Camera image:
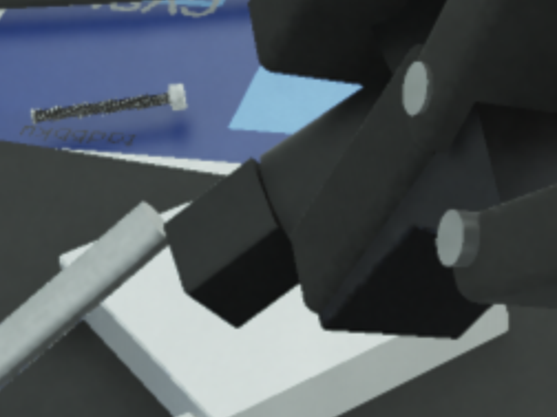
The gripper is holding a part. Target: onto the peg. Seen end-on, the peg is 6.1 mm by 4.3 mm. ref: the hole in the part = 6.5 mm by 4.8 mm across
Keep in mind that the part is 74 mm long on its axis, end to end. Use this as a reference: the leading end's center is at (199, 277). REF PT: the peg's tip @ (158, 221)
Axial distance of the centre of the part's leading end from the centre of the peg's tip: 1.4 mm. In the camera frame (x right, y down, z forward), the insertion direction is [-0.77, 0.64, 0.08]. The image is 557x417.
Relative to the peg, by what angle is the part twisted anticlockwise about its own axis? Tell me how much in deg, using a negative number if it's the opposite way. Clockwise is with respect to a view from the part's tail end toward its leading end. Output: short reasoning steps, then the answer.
Across its leading end, its midline runs from (171, 257) to (226, 296)
Matched to the peg, that would run from (170, 255) to (227, 299)
So it's rolled about 5° anticlockwise
So: 5

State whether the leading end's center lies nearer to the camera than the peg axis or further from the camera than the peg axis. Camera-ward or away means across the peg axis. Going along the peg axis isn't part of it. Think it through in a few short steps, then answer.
Leading end at (199, 277), peg at (158, 221)
Gap along the axis ≈ 1.4 mm
Pushed straight on, it lands at (189, 286)
Its miss has a component of 20.0 px nearer to the camera
Scale that way ≈ 2.11 px/mm
Offset = 20.0 / 2.11 = 9.5 mm
So: Nearer

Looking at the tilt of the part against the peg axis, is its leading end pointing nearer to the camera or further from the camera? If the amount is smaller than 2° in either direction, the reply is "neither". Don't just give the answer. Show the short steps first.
If it were straight, the part would be seen about 77° from end-on
It's seen about 71° from end-on
Its tail end leans 77 - 71 = 6° nearer to the camera, so its leading end points further from the camera
So: Further

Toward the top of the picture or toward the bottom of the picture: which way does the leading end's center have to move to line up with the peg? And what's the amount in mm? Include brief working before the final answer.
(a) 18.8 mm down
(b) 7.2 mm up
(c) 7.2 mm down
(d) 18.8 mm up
Leading end at (199, 277), peg at (158, 221)
Gap along the axis ≈ 1.4 mm
Pushed straight on, it lands at (189, 286)
Its miss has a component of 69.4 px toward the bottom of the picture
Scale that way ≈ 9.63 px/mm
Offset = 69.4 / 9.63 = 7.2 mm
So: b

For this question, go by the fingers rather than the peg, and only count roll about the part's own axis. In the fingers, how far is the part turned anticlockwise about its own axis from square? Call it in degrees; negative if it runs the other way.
-7

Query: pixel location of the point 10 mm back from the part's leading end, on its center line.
(274, 221)

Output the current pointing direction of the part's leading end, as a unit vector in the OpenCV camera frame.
[-0.80, 0.57, 0.18]
